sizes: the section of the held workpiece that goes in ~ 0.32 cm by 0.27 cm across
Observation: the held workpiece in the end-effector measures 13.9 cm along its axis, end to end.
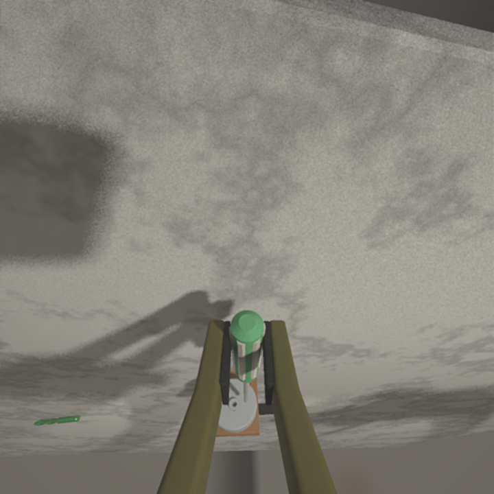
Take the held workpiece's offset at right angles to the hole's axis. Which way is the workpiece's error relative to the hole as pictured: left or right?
Right

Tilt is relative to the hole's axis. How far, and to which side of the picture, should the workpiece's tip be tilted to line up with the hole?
2° to the right
